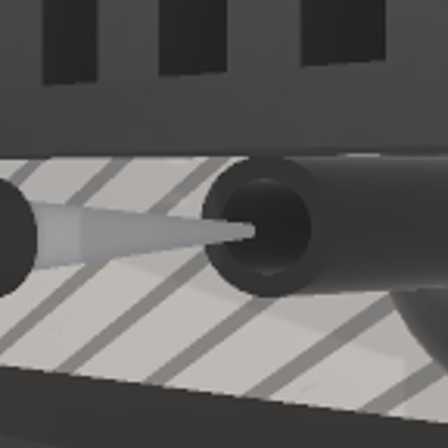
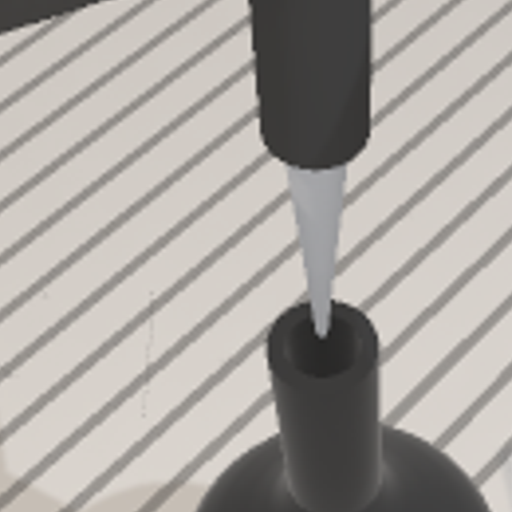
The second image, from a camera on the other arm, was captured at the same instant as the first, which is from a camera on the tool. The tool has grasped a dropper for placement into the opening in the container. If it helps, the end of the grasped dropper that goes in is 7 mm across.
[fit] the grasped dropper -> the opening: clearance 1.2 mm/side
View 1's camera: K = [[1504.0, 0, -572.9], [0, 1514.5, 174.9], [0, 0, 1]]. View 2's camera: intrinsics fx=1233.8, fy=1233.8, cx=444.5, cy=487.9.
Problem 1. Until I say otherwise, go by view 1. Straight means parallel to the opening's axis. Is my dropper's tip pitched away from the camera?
No.
